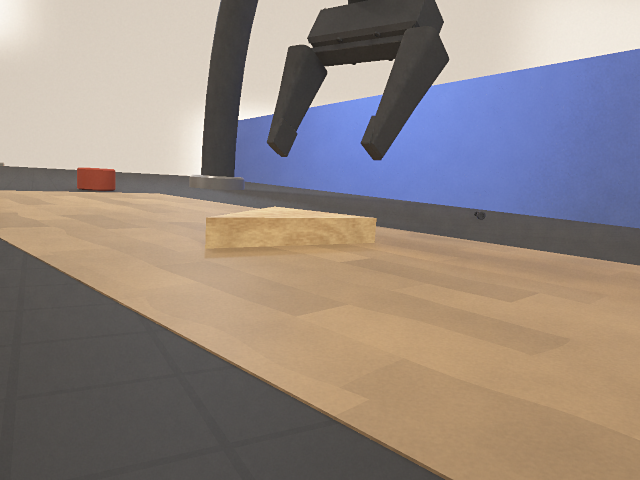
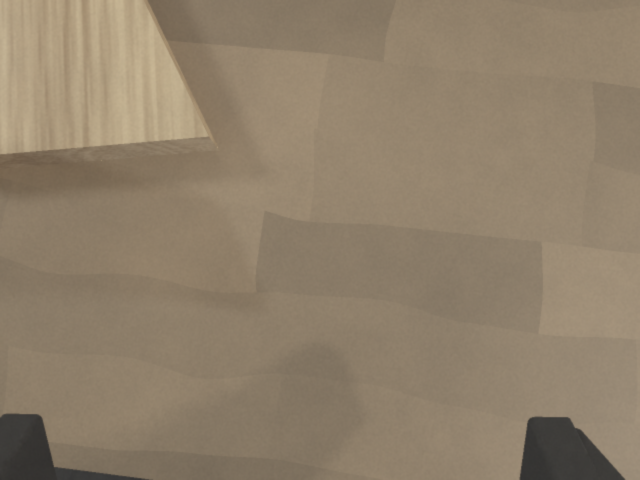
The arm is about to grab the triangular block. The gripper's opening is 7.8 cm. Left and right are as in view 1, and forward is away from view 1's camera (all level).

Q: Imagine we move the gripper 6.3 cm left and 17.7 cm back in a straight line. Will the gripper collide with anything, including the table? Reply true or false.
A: false
